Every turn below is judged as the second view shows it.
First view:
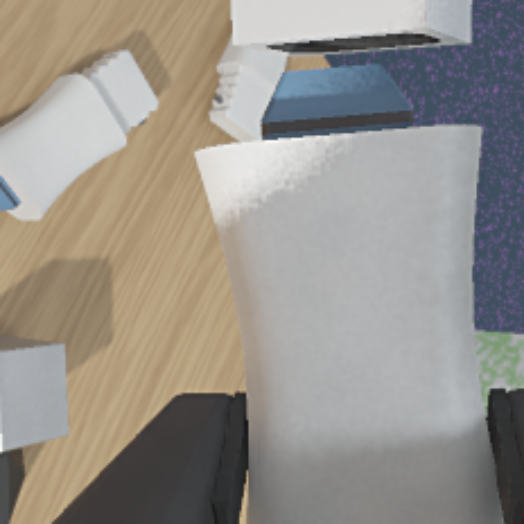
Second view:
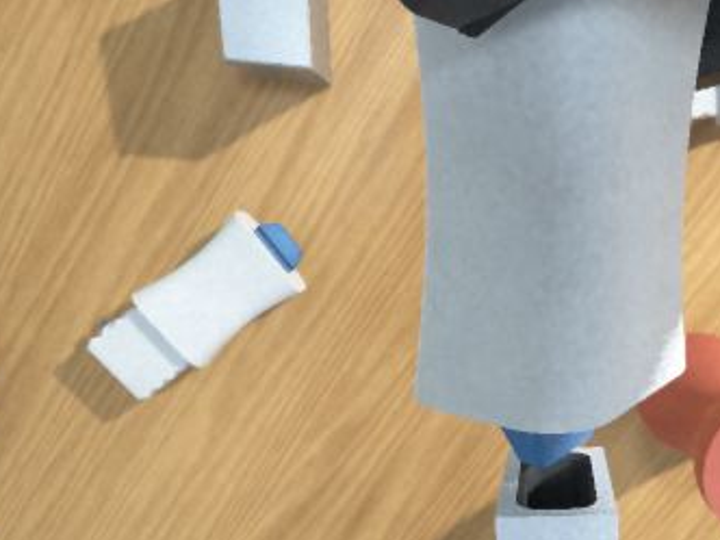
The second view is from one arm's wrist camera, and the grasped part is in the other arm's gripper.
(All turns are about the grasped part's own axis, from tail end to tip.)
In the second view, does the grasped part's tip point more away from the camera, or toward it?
away
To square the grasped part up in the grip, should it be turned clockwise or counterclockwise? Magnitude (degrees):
2° counterclockwise
